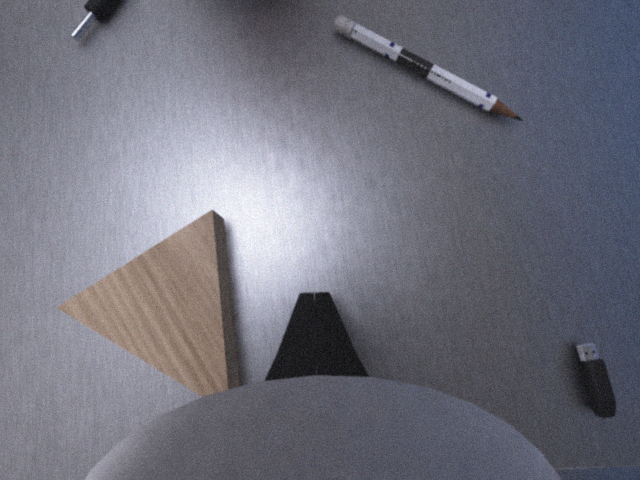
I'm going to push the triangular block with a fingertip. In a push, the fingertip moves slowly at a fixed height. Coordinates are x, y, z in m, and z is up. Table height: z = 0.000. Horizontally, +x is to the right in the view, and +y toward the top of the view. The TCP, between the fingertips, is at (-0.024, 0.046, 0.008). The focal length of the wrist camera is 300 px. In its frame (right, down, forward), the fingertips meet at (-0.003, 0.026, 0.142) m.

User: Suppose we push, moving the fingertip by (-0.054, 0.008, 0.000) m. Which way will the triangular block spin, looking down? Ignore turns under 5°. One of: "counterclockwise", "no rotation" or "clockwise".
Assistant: counterclockwise

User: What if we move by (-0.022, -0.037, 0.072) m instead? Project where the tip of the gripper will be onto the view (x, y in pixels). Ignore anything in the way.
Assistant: (212, 478)
